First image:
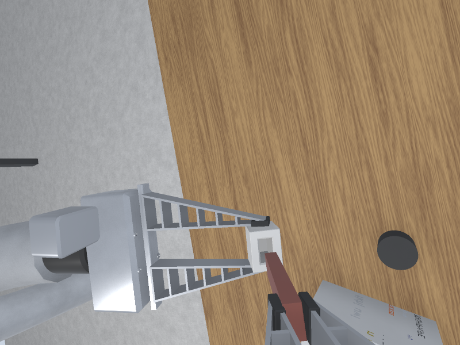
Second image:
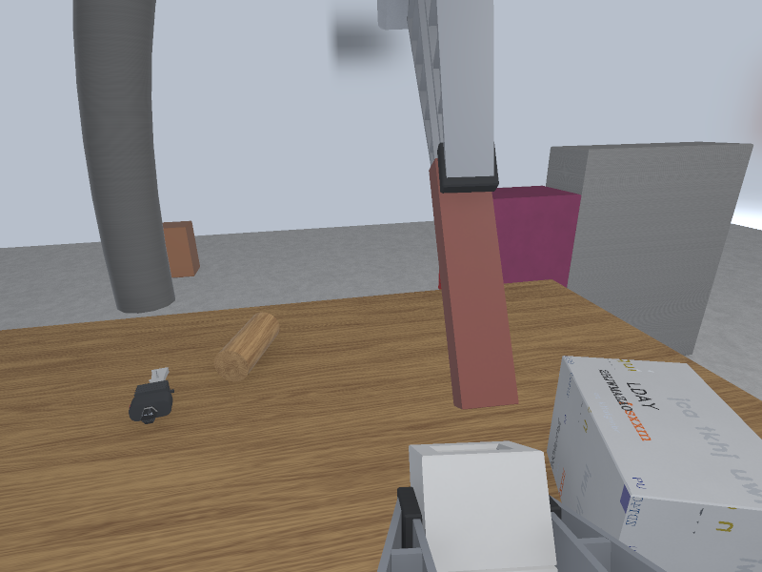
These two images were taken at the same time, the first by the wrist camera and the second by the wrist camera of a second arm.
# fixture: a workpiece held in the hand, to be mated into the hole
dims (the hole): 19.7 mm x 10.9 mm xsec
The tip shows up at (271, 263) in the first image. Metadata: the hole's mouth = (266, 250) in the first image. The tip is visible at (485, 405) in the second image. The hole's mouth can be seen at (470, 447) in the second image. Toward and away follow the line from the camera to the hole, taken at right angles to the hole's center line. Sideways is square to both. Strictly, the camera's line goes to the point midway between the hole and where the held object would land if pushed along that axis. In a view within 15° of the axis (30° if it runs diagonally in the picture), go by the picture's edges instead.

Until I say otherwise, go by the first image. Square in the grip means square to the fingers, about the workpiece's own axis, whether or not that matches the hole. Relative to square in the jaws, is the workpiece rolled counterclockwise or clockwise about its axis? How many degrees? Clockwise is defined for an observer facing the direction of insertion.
6° counterclockwise

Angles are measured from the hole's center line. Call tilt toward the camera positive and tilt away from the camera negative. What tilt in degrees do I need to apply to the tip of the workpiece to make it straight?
+5°

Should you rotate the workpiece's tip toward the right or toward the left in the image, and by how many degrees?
Toward the left, 3°

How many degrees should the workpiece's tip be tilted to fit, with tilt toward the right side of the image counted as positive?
-3°

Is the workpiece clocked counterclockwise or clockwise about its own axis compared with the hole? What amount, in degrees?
2° counterclockwise

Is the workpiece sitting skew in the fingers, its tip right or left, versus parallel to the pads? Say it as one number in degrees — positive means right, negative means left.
6

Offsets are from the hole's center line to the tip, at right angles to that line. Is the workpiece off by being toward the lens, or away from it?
Away from the lens, 5.9 mm.

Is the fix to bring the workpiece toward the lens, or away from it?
Toward the lens, 5.9 mm.
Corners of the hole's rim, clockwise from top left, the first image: (258, 239), (272, 238), (274, 262), (261, 263)
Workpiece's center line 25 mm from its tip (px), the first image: (276, 276)
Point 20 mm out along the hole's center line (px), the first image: (272, 260)
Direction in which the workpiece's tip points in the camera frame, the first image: [0.05, 0.01, 1.00]
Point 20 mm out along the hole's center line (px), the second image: (464, 379)
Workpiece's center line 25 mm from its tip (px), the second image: (476, 324)
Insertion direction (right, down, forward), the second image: [0.03, 0.97, -0.24]
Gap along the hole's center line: 12.1 mm
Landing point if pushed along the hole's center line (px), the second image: (489, 446)
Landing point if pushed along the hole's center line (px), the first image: (268, 258)
